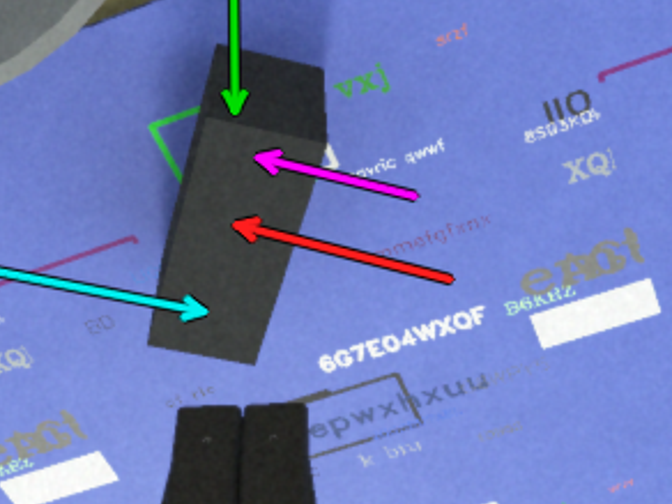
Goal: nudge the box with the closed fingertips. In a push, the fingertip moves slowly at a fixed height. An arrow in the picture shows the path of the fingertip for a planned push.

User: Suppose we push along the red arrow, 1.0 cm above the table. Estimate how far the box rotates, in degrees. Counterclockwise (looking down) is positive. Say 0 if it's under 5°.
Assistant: -32
